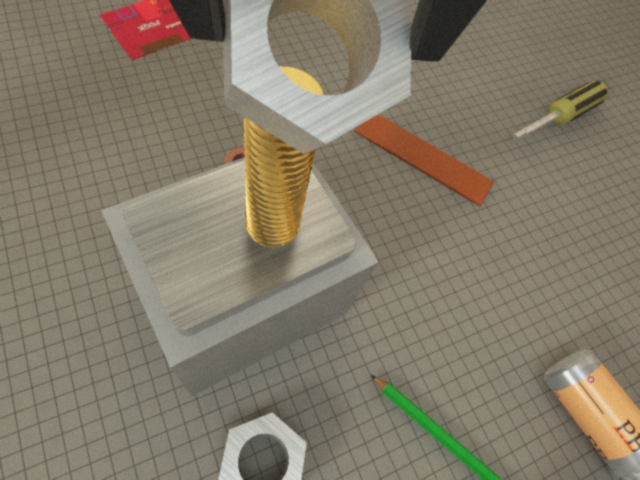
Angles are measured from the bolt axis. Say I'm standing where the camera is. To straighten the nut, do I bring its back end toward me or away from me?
Away
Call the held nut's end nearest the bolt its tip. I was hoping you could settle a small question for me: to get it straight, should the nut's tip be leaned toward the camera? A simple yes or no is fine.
Yes
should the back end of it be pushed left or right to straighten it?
left
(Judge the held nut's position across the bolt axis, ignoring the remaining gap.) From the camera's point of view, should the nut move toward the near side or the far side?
Toward the far side.
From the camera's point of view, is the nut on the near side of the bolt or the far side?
The near side.
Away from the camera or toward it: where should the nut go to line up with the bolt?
Away from it
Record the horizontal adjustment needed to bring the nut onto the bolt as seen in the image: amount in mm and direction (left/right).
3 mm left
